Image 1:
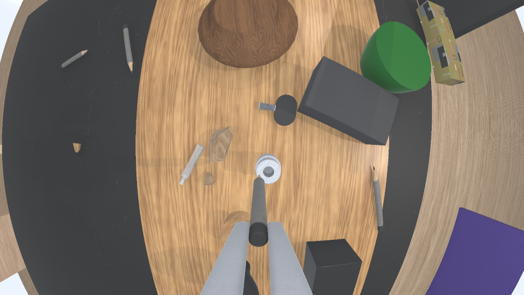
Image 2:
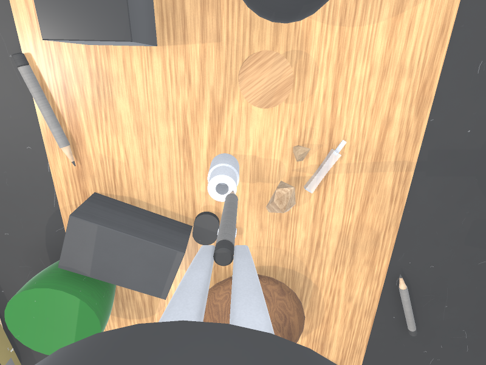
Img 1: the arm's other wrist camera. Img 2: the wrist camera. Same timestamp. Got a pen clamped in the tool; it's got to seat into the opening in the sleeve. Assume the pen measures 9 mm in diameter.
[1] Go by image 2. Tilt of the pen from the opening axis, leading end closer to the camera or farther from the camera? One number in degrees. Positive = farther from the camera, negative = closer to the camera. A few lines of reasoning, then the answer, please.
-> Leading end at [232, 191]
50 mm back along its center line: [229, 215]
If it were straight, that would be at [231, 224]
The difference has a component of 8.6 px closer to the camera
At about 1.43 px/mm, that's 8.6 / 1.43 = 6.0 mm
Its back end leans asin(6.0 / 50) = 7° that way, so its leading end points farther from the camera
Final answer: 7
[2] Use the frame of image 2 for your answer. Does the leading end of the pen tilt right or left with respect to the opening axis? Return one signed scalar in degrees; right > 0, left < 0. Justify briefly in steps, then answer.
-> Leading end at [232, 191]
50 mm back along its center line: [229, 215]
If it were straight, that would be at [231, 224]
The difference has a component of 2.9 px left
At about 1.64 px/mm, that's 2.9 / 1.64 = 1.8 mm
Its back end leans asin(1.8 / 50) = 2° that way, so its leading end points right
Final answer: 2
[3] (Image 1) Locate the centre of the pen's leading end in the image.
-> [259, 175]
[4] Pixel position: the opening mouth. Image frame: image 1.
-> [268, 171]
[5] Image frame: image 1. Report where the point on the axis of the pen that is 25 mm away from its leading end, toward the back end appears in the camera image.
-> [259, 184]
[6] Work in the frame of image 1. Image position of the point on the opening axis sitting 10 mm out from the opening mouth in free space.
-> [268, 173]
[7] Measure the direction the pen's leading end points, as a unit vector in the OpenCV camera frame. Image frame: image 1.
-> [-0.01, -0.17, 0.99]
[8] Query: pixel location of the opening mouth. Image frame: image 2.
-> [222, 188]
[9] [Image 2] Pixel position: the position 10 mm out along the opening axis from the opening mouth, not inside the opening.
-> [221, 194]
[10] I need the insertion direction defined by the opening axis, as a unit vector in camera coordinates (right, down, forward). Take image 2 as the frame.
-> [-0.01, -0.38, 0.92]
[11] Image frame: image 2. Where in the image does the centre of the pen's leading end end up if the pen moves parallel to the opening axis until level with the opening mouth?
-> [233, 186]
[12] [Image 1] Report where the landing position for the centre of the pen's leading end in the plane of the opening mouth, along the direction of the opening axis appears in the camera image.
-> [259, 173]
